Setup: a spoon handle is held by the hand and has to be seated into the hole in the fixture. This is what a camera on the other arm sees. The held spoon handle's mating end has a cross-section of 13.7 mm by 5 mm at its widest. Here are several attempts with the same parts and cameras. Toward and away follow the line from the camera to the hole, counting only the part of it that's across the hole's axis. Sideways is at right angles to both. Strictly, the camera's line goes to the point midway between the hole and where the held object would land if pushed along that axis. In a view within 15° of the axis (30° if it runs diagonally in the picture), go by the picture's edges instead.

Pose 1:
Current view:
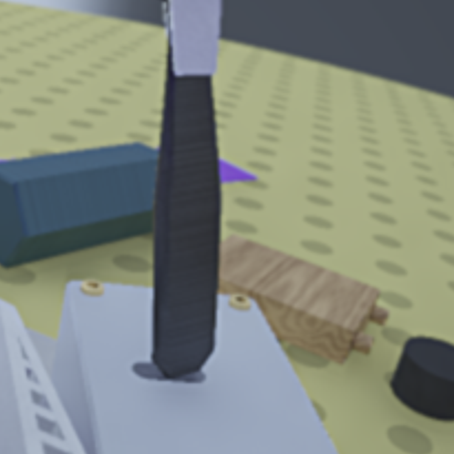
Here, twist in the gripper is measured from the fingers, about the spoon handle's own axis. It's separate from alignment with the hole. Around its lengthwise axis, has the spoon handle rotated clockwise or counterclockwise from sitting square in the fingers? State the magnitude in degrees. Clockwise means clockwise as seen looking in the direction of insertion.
25.5 deg counterclockwise
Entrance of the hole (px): (169, 372)

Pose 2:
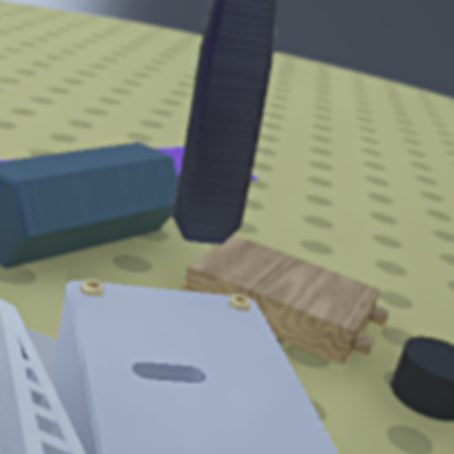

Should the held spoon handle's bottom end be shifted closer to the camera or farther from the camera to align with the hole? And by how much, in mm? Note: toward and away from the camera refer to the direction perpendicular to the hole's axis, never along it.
4.3 mm closer

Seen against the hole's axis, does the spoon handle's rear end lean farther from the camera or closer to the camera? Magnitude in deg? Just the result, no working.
1.6 deg farther
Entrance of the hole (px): (169, 372)

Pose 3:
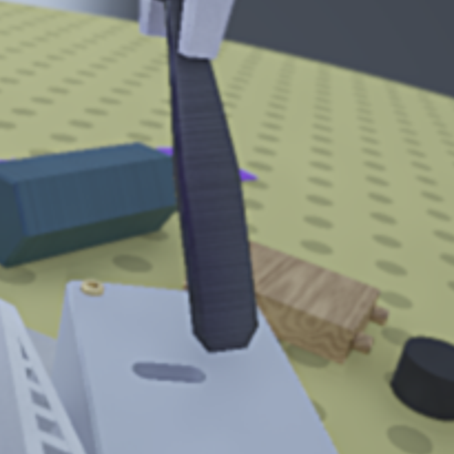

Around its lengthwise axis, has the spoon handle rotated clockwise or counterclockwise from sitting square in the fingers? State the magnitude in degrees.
13.8 deg clockwise

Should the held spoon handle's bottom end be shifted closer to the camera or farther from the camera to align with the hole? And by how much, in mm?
4.2 mm closer

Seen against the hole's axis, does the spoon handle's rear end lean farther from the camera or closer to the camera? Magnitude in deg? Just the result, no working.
22.5 deg farther
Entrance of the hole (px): (169, 372)

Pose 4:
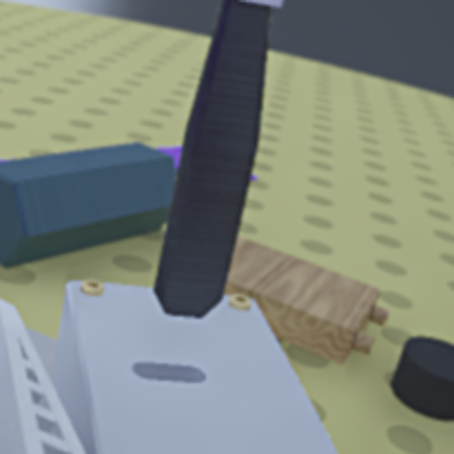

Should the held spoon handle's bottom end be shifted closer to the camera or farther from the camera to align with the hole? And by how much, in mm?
0.0 mm

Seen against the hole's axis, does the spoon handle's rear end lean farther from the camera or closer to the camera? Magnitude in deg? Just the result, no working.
0.0 deg
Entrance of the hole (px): (169, 372)

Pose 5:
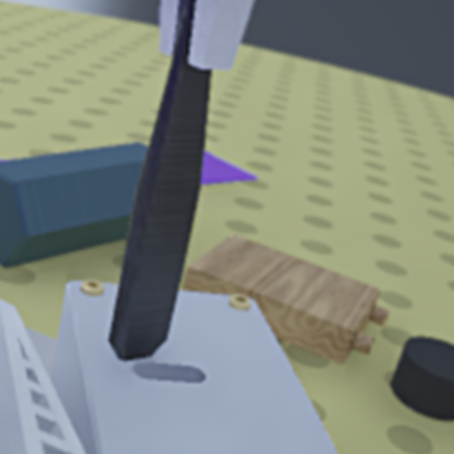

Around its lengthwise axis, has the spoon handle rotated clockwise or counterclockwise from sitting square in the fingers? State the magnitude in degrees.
0.0 deg

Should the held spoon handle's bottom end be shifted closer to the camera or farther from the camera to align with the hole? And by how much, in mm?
3.0 mm closer

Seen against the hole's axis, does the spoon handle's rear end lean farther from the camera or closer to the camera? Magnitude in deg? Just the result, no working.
0.0 deg
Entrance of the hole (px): (169, 372)

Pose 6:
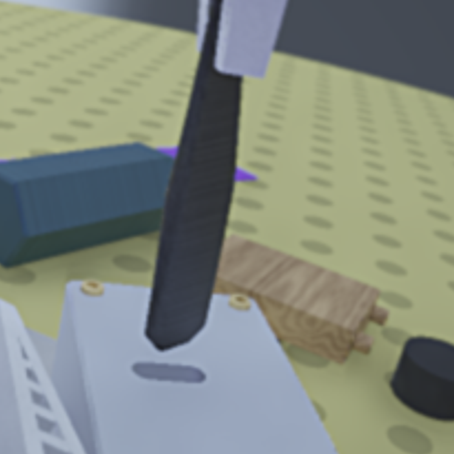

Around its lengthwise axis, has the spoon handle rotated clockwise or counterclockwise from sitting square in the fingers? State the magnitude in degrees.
24.0 deg counterclockwise

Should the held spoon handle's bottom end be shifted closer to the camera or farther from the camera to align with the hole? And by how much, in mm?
1.9 mm closer

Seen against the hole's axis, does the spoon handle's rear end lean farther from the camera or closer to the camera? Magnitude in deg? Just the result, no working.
14.2 deg closer
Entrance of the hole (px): (169, 372)

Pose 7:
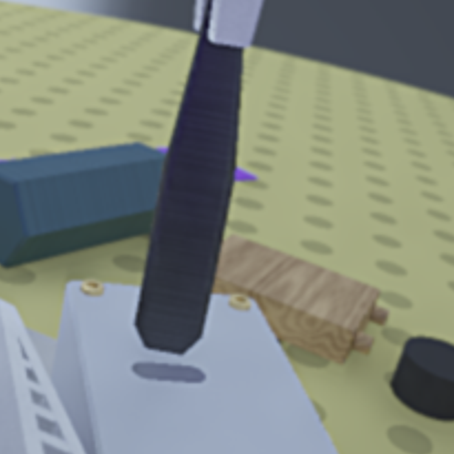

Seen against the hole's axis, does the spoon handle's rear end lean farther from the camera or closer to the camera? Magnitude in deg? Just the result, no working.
8.9 deg farther
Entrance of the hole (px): (169, 372)

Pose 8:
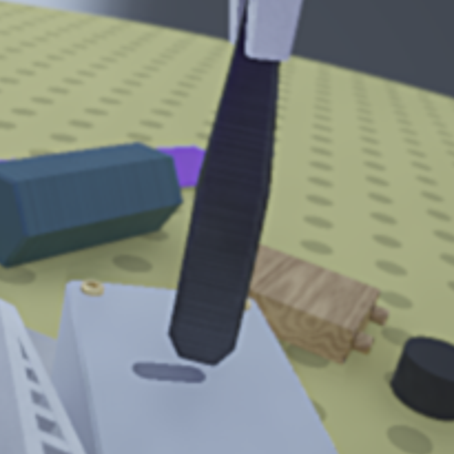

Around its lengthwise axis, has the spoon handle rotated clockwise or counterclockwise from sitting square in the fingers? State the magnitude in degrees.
20.5 deg clockwise

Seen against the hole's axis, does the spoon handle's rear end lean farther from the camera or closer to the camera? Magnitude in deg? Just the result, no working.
3.5 deg farther
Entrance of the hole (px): (169, 372)
